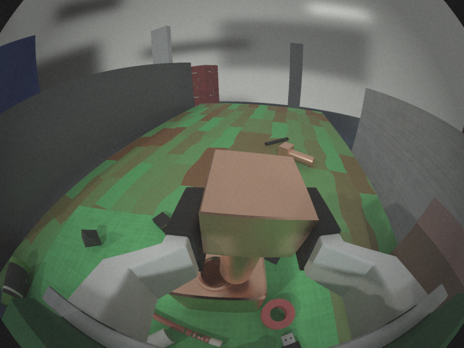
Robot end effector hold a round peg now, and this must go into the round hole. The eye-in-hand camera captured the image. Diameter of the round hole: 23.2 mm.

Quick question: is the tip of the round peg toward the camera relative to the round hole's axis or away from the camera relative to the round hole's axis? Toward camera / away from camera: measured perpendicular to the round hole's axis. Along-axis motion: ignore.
toward
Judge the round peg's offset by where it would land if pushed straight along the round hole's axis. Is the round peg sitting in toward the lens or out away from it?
in
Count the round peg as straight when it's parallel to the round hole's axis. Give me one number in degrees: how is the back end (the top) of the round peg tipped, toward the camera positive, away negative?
+4°
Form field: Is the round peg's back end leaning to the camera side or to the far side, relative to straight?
The back end leans 4° to the camera side.
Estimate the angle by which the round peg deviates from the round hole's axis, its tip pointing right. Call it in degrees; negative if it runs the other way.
-6
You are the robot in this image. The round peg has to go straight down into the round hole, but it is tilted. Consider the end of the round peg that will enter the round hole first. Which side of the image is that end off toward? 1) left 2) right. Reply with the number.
1
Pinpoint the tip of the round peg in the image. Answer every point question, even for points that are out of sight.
[236, 269]
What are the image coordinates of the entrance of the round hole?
[215, 271]
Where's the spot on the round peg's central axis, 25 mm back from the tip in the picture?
[240, 254]
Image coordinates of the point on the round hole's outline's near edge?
[217, 285]
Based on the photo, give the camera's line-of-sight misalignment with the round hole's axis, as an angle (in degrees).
24
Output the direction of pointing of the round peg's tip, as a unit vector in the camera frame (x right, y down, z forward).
[-0.08, 0.79, 0.61]
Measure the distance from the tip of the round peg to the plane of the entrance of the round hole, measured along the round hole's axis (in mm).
10.9
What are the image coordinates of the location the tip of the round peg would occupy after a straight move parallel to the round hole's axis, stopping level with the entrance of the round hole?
[236, 275]
